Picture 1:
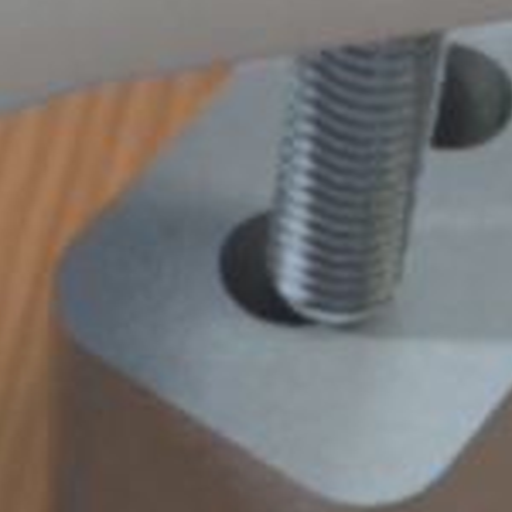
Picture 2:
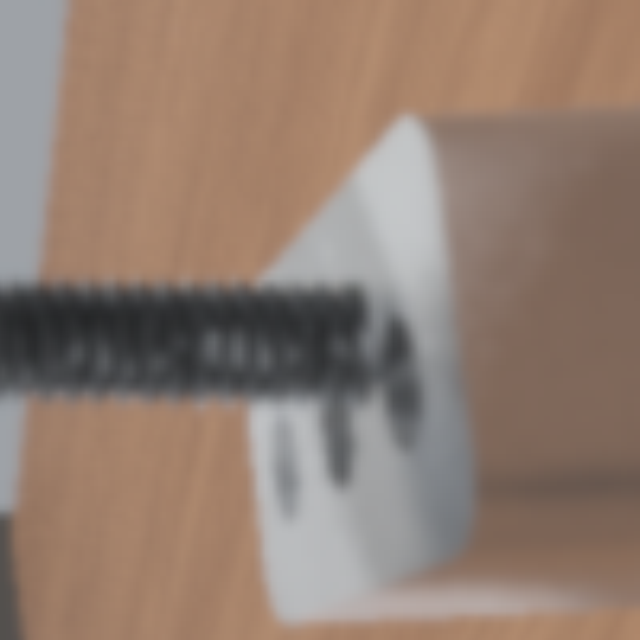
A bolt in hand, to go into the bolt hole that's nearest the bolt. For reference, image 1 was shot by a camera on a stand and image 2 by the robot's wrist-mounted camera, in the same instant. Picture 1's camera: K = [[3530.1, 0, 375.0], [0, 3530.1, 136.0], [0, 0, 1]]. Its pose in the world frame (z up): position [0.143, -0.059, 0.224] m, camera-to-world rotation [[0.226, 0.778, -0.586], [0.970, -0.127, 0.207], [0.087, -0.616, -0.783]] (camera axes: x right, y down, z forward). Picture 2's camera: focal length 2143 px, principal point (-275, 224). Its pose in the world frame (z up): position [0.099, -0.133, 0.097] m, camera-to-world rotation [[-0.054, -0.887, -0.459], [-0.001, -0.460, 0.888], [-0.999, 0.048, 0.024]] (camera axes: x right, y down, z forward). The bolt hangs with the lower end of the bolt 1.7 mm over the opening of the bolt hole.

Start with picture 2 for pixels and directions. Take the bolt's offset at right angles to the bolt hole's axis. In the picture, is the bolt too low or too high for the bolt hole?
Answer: It's too high in the picture.

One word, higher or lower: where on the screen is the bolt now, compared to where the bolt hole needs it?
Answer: higher

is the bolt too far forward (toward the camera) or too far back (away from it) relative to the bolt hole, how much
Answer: too far back, 1.0 mm

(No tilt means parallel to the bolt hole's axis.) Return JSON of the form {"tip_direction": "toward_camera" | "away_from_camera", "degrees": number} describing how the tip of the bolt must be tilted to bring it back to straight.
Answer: {"tip_direction": "toward_camera", "degrees": 3}

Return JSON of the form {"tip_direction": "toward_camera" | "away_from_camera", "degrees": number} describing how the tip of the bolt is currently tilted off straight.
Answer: {"tip_direction": "away_from_camera", "degrees": 3}

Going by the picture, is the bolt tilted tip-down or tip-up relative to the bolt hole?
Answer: tip-down

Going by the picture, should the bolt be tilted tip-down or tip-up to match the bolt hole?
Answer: tip-up
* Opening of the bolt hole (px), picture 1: (291, 266)
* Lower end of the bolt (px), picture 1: (335, 266)
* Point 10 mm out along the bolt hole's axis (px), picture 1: (303, 160)
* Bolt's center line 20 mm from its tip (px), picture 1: (367, 64)
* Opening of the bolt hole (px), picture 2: (400, 383)
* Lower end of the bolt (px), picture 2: (364, 344)
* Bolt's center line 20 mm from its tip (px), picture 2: (35, 340)
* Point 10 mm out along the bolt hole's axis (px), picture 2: (233, 391)
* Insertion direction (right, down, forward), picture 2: [1.00, -0.05, -0.02]
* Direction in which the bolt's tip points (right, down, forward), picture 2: [1.00, 0.01, 0.02]
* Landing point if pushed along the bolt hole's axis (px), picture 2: (393, 343)
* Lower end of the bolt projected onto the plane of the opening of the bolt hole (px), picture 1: (333, 283)
